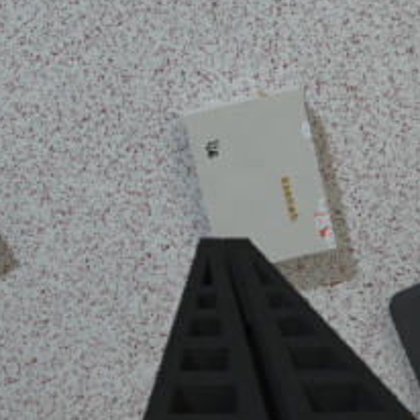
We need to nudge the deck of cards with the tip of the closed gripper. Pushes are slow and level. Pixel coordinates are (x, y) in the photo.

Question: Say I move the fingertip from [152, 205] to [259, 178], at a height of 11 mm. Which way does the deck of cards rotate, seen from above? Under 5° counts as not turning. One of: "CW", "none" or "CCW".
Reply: none
